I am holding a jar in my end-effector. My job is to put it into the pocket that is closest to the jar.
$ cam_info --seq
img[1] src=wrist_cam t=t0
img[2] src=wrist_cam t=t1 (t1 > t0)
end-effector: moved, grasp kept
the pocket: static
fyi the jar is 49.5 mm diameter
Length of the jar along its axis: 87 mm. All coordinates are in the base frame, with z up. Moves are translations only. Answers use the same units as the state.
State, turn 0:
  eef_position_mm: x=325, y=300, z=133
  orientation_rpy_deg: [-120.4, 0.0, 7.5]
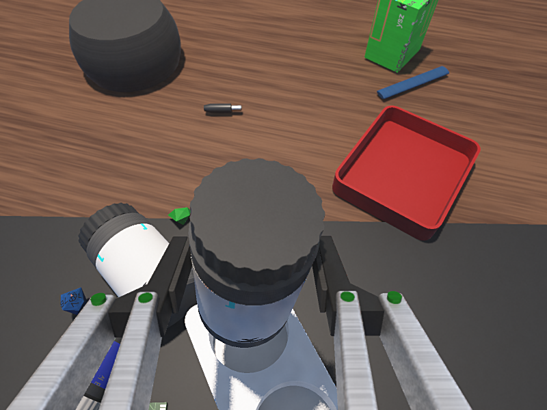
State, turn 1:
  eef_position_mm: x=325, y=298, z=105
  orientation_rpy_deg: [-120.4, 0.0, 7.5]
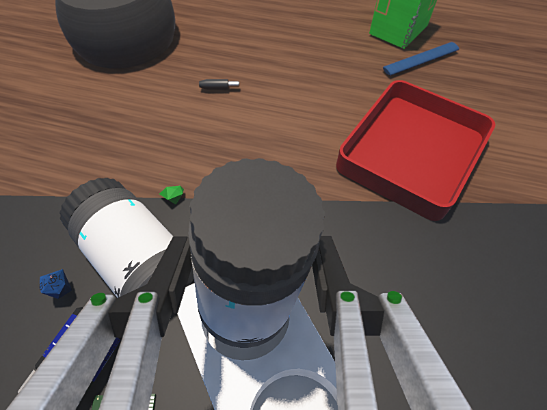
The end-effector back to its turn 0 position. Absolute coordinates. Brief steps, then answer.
Now at x=325, y=298, z=105
Move by x=0, y=2, z=28
x: 325 + 0 = 325
y: 298 + 2 = 300
z: 105 + 28 = 133
=> x=325, y=300, z=133

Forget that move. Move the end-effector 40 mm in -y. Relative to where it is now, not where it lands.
x=0, y=-40, z=0
